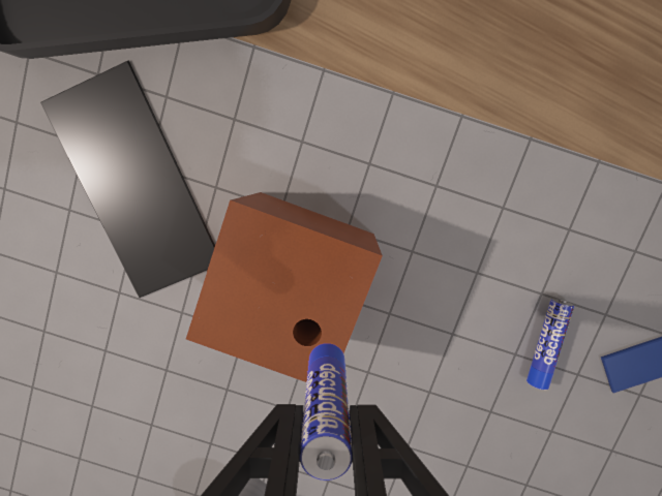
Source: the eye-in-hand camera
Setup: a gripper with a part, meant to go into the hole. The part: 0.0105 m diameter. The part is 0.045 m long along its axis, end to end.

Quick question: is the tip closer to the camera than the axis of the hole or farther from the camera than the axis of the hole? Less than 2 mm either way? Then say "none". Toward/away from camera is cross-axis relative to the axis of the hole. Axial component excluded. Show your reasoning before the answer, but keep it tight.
Tip at [327, 359], hole at [307, 332]
Gap along the axis ≈ 36.4 mm
Pushed straight in, it lands at [331, 318]
Its miss has a component of 18.9 px closer to the camera
Scale that way ≈ 2.51 px/mm
Offset = 18.9 / 2.51 = 7.5 mm
=> Closer
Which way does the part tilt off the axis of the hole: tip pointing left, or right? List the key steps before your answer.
Tip at [327, 359]
30 mm back along its center line: [326, 417]
If it were straight, that would be at [320, 416]
The difference has a component of 6.2 px right
At about 4.4 px/mm, that's 6.2 / 4.4 = 1.4 mm
Its tail end leans asin(1.4 / 30) = 3° that way, so its tip points left
=> Left
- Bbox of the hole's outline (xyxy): [292, 318, 321, 346]
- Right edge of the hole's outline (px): [321, 335]
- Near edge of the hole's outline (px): [309, 319]
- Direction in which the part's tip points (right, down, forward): [0.00, -0.19, 0.98]
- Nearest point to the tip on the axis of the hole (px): [295, 377]
